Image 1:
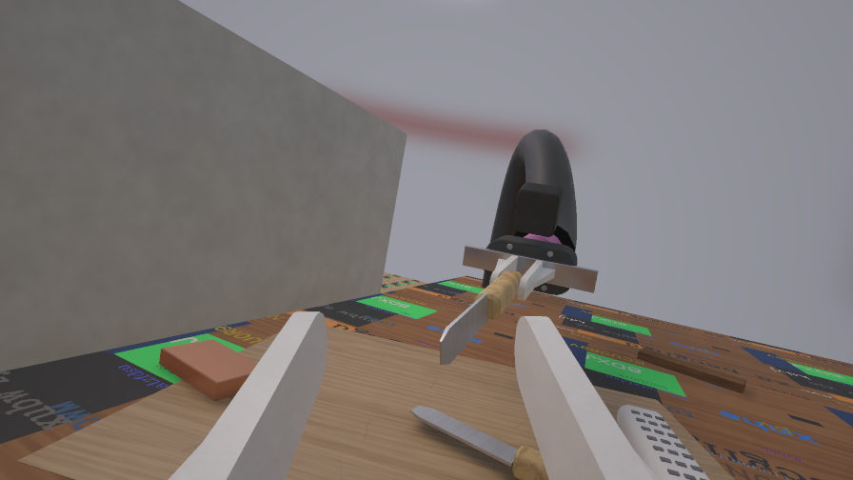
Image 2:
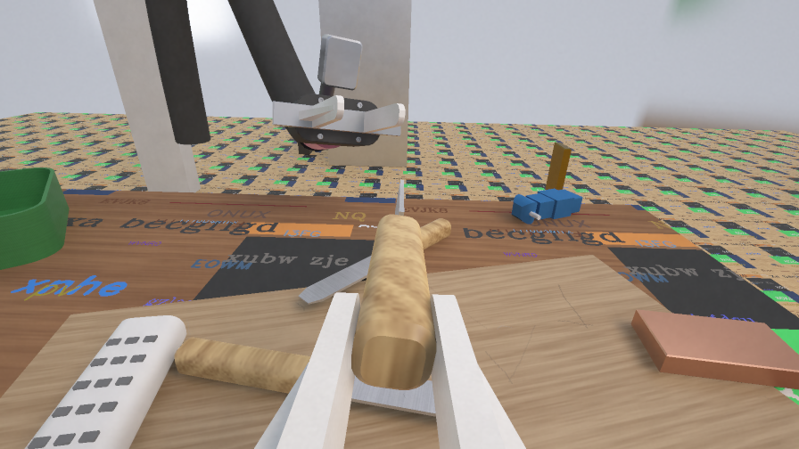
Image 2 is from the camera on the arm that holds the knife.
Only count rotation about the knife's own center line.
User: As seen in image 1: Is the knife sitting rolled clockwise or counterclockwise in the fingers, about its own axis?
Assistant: Counterclockwise
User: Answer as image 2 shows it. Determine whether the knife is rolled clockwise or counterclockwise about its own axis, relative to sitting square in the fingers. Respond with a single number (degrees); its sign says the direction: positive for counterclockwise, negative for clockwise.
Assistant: -8
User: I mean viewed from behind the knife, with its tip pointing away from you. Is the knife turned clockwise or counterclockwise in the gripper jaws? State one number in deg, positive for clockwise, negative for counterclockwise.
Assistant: 8
